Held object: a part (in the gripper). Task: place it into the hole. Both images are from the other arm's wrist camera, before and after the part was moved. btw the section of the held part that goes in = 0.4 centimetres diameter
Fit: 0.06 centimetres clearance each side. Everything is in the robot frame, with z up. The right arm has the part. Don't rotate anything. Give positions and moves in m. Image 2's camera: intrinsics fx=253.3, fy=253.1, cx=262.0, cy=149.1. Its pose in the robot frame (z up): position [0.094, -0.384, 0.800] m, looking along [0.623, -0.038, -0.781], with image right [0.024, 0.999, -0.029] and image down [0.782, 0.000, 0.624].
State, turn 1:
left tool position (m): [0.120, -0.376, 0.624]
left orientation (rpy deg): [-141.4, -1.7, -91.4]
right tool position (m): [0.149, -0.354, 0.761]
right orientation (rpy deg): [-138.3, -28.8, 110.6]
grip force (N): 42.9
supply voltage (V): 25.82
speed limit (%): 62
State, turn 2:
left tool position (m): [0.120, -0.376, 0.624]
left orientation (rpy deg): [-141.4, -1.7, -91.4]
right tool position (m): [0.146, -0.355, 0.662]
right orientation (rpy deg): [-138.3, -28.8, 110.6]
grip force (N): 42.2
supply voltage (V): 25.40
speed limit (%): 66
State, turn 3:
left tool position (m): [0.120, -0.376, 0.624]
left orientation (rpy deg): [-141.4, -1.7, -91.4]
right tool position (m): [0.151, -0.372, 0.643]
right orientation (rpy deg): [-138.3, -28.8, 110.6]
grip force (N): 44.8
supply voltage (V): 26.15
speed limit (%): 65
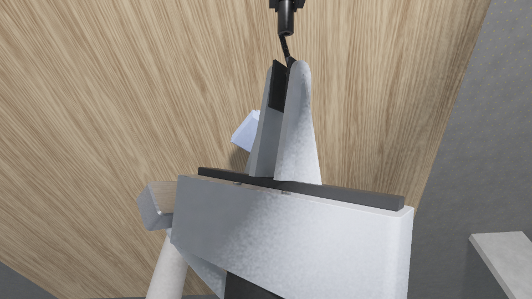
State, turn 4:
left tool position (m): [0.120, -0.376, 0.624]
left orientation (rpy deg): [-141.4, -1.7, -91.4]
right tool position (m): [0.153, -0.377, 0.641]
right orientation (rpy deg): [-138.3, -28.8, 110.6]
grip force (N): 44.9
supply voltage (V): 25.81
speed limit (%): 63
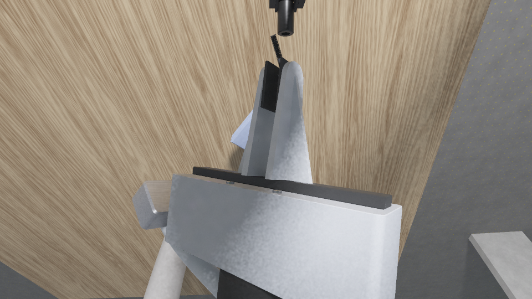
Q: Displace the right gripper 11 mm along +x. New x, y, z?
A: [0.164, -0.377, 0.641]

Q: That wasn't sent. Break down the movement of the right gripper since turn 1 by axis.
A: [0.004, -0.023, -0.120]

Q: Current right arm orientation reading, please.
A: [-138.3, -28.8, 110.6]
